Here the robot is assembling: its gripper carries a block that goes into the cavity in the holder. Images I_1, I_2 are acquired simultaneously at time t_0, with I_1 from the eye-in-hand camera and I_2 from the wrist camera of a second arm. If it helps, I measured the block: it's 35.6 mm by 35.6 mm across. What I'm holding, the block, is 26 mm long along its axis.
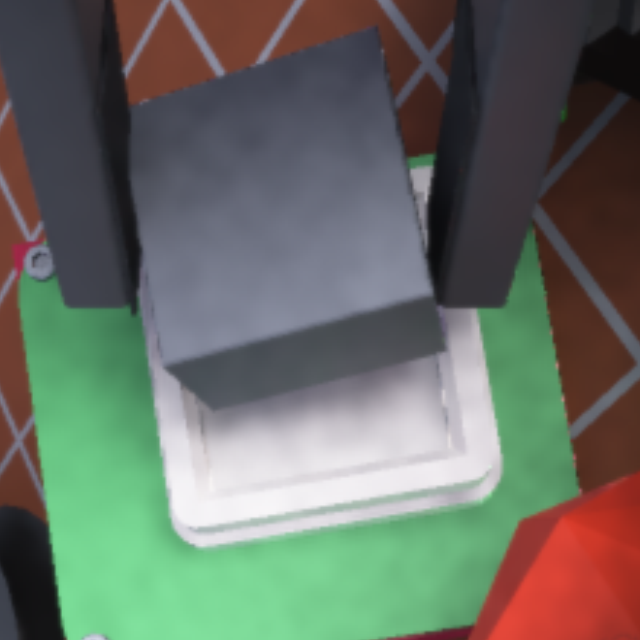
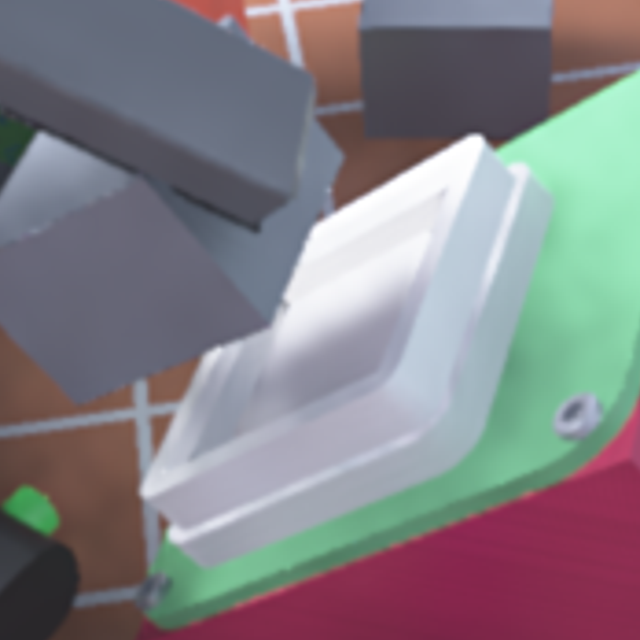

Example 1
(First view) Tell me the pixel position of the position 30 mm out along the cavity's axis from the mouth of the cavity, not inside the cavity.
(293, 280)
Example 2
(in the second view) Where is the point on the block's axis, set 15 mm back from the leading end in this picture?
(144, 203)
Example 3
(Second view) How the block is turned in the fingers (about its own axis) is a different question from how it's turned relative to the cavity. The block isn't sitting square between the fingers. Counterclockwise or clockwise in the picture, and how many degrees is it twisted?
Counterclockwise, 11.6°
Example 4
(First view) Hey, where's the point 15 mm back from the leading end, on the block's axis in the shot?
(285, 230)
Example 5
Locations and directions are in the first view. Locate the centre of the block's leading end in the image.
(305, 268)
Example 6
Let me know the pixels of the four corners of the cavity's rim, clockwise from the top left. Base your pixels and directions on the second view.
(261, 276), (445, 172), (371, 365), (175, 460)
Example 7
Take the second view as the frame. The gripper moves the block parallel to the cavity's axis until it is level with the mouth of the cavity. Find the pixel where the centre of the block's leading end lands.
(288, 353)
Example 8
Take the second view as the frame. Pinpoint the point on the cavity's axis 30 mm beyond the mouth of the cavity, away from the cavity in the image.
(163, 172)
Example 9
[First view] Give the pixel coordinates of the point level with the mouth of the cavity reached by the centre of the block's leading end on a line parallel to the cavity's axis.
(312, 304)
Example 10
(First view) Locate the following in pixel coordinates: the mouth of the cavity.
(310, 347)
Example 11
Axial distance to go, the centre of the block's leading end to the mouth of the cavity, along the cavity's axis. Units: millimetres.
15.4 mm
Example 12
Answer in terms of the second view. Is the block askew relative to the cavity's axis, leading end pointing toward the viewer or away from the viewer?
away
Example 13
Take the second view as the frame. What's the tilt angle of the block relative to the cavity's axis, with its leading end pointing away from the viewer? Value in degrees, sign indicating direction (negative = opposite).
+4.2
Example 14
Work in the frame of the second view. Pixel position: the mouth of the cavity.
(310, 316)
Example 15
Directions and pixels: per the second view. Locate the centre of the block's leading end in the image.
(212, 281)
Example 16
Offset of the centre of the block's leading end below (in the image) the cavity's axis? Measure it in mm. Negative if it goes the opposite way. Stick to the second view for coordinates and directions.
+6.0
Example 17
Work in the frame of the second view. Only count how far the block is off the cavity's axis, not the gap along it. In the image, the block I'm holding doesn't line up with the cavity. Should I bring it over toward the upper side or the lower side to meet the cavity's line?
upper
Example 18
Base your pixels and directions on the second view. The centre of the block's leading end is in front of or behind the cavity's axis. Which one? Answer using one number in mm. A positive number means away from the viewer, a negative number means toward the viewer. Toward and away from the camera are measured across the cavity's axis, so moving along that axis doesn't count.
-4.0
